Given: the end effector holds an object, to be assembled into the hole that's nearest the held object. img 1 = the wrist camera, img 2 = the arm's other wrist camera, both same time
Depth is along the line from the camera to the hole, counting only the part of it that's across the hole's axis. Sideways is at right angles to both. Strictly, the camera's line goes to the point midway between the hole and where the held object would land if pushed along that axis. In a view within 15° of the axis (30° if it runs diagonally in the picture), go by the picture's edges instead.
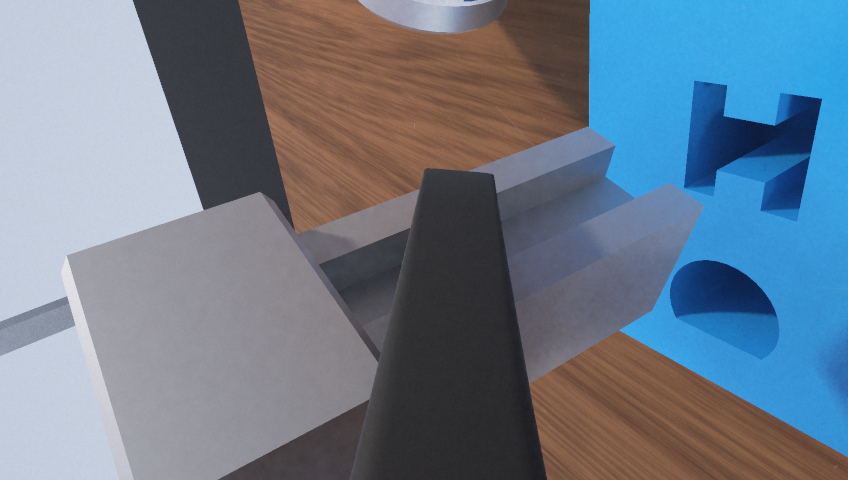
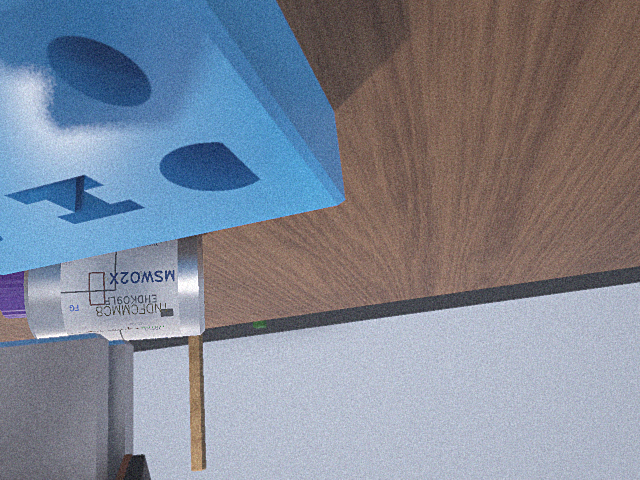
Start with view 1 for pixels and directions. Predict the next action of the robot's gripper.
Roll the object 17.8° counterclockwise, as seen from its back end. Shift the object 1 mm up in the image and 1 mm farther from the camera. Then guide it straight in.
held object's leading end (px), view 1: (626, 216)
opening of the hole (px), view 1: (744, 149)
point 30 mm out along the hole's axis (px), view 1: (629, 210)
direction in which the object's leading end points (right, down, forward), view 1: [0.84, -0.35, 0.42]
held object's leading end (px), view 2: (68, 341)
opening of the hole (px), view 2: (79, 202)
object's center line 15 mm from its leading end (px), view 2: (66, 416)
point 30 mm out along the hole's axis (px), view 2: (72, 332)
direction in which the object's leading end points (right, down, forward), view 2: [-0.10, -0.96, 0.27]
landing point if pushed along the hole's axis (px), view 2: (75, 200)
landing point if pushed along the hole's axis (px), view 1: (749, 150)
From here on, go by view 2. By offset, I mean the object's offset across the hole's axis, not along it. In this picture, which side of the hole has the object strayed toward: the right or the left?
It has strayed toward the left.
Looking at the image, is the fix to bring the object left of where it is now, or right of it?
The fix is to bring it right.
